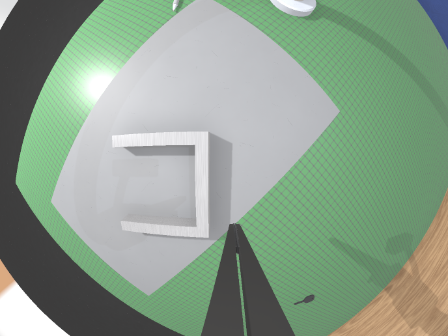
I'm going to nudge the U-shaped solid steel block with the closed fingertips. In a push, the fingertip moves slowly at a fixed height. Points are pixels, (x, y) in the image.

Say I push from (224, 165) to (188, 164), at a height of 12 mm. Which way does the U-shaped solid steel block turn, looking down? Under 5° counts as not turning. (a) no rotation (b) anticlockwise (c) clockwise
b
